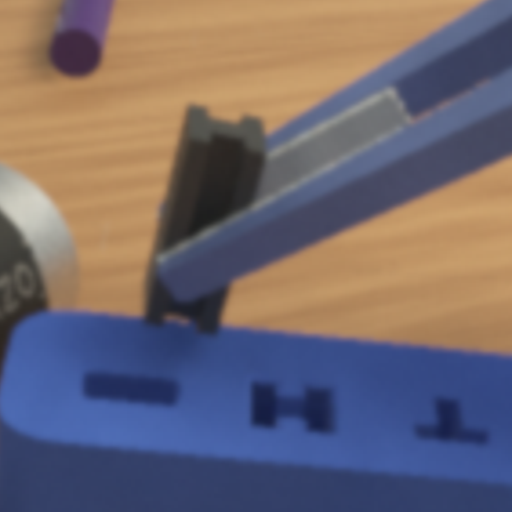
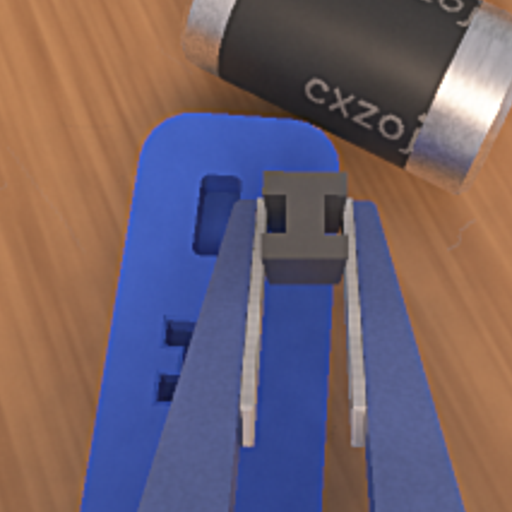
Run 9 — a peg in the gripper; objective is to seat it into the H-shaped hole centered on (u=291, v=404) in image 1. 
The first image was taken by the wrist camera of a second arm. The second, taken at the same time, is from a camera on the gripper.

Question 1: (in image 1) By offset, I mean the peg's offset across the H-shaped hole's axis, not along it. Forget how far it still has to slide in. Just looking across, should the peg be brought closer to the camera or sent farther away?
closer
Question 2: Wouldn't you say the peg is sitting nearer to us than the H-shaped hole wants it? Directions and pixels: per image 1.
No
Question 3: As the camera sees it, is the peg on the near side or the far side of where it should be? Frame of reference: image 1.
the far side
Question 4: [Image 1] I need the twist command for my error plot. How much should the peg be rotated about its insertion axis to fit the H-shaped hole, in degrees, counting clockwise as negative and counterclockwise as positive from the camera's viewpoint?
-3.5°
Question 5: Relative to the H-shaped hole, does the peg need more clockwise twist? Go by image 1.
Yes.
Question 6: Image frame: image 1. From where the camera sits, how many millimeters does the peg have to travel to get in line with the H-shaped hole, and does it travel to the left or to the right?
19.9 mm, to the right
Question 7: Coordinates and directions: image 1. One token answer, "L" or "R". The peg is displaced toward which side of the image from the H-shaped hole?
L
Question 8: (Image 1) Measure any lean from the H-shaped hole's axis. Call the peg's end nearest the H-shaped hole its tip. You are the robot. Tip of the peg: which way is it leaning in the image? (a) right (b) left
b
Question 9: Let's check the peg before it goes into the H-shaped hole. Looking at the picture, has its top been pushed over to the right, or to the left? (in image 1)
Right
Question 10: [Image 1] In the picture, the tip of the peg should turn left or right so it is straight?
right
